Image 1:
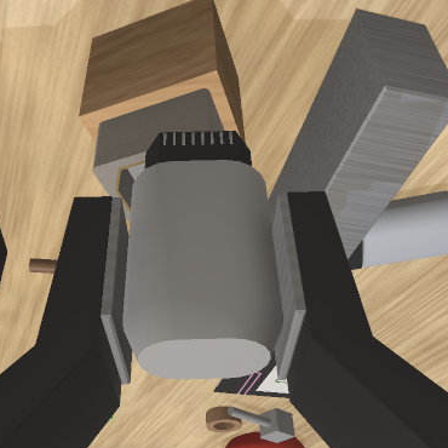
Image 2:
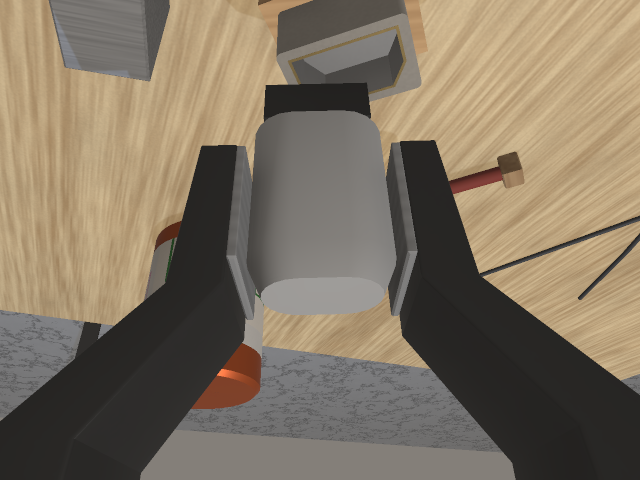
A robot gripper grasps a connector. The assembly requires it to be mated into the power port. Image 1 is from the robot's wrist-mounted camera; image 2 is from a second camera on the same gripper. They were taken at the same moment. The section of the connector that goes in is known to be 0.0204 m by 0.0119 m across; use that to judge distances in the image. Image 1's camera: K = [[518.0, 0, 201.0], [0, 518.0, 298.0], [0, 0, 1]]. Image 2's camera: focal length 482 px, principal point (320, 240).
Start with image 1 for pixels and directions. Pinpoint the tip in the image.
(198, 155)
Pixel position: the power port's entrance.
(165, 181)
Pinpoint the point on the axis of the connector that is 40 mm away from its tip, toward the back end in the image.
(203, 330)
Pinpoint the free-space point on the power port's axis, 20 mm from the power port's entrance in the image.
(163, 255)
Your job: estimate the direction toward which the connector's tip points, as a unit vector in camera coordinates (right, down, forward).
[-0.02, -0.83, 0.56]
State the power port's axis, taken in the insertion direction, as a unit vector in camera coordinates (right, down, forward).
[-0.02, -0.83, 0.56]
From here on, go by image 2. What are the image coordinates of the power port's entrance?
(351, 71)
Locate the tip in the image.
(316, 106)
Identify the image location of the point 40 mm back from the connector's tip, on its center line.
(321, 269)
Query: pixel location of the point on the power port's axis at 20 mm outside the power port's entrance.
(357, 143)
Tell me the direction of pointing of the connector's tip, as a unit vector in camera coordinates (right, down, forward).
[-0.02, -0.83, 0.56]
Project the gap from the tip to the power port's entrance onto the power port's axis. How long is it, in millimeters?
1 mm
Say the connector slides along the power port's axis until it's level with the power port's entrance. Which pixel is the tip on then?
(316, 102)
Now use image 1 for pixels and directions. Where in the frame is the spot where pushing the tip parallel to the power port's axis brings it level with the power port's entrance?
(197, 151)
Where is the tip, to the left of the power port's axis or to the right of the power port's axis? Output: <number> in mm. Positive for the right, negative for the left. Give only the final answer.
7
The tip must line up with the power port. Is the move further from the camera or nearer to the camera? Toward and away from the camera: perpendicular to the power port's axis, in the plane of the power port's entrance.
Further
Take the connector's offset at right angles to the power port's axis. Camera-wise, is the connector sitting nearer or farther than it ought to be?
nearer
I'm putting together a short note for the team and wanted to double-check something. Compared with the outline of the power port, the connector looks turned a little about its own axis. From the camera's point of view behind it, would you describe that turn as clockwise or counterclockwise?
Clockwise
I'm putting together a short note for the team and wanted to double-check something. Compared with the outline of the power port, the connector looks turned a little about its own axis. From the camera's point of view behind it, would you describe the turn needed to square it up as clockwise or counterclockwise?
Counterclockwise
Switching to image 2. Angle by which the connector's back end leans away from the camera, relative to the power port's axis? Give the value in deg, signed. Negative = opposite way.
0
